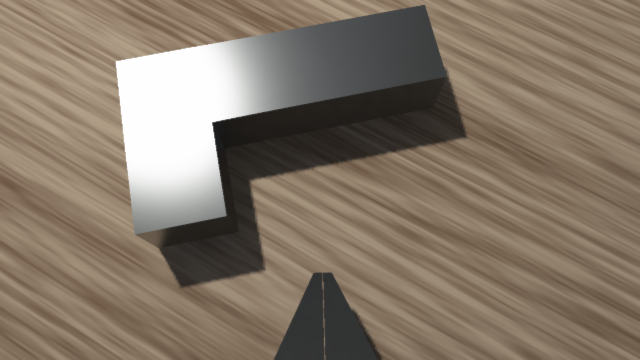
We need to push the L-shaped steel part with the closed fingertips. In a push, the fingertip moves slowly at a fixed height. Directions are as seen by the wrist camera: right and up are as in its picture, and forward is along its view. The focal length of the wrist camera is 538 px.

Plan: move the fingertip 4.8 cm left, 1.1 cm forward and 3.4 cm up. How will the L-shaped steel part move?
It slides, and turns clockwise by about 30° (seen from above).
